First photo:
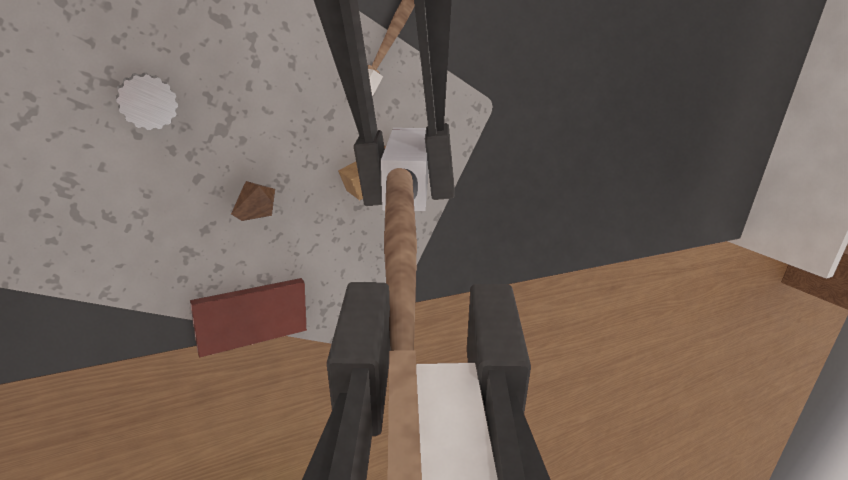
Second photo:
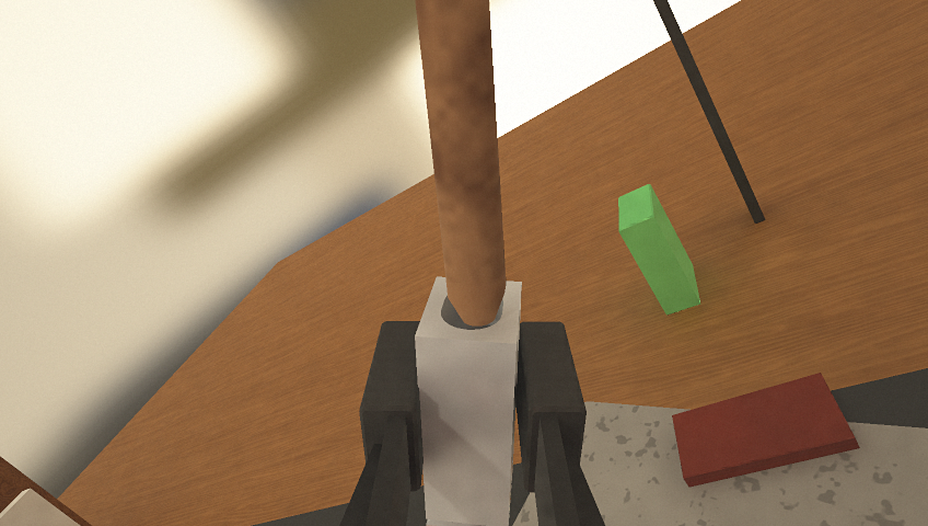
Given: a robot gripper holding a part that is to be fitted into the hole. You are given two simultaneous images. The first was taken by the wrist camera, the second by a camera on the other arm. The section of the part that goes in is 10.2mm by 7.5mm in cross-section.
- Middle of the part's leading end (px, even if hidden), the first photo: (399, 179)
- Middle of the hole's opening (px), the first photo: (403, 186)
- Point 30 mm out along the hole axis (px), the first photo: (394, 228)
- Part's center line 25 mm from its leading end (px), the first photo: (399, 216)
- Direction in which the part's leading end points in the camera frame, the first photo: [-0.05, -0.50, 0.87]
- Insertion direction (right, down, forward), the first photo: [0.03, -0.45, 0.89]
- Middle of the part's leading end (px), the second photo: (479, 314)
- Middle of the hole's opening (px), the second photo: (472, 306)
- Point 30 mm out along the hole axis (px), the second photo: (472, 87)
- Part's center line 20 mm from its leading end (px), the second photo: (467, 171)
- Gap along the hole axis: 0.04 cm
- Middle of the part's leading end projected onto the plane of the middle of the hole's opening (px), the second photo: (479, 317)
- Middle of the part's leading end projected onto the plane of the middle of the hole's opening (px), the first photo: (399, 178)

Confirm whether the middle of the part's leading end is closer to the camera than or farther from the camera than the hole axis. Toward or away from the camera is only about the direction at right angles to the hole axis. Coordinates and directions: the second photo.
Closer

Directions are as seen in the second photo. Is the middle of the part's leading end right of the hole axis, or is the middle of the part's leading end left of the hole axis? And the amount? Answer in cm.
0.10 cm right

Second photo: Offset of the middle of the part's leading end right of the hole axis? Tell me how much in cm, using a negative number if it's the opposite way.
0.10

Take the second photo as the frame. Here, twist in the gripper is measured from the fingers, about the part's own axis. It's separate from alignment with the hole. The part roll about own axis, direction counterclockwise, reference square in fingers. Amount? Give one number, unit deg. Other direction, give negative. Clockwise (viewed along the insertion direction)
-1

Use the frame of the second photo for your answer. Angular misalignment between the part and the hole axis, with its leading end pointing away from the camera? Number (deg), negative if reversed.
-4

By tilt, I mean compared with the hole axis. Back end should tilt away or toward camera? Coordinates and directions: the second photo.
toward

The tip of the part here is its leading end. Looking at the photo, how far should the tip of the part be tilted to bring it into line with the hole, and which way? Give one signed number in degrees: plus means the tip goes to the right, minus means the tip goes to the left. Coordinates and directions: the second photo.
-5°

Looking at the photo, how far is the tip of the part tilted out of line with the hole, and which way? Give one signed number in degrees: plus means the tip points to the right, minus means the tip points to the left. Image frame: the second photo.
5°

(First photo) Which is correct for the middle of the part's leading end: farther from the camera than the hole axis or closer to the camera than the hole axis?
Closer
